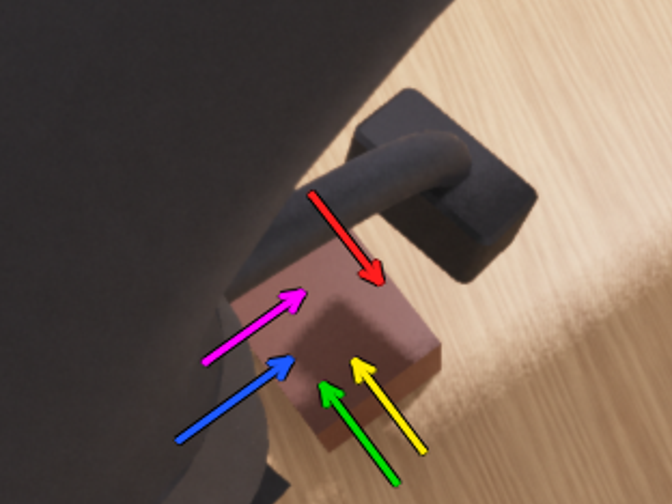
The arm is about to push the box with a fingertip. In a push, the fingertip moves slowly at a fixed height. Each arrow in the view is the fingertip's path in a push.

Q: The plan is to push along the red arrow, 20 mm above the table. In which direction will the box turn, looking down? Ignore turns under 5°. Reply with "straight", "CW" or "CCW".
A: CW
